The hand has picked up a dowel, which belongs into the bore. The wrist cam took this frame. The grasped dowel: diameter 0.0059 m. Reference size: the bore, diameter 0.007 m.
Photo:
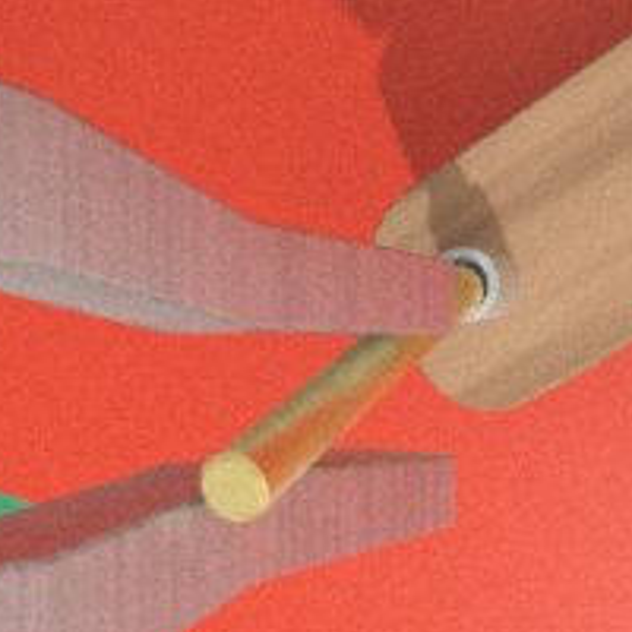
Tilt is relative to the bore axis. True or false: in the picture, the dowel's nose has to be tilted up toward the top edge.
False

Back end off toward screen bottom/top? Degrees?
Toward screen bottom, 12°
